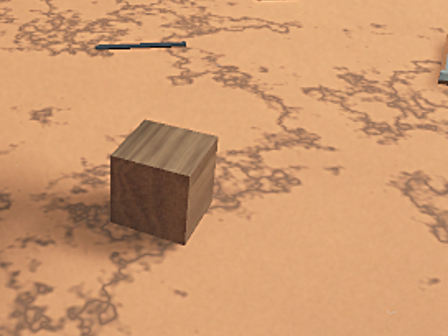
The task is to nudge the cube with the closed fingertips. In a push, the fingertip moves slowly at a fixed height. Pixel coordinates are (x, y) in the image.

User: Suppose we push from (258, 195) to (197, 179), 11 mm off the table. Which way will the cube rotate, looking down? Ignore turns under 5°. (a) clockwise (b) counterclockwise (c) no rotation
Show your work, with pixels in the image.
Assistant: In the image, it goes mostly left.
The center of mass is at (163, 179). Projected to the push's height, it's at (163, 188).
The push's line passes above the center of mass.
Pushing left, above the center of mass, turns it counterclockwise.
Answer: b
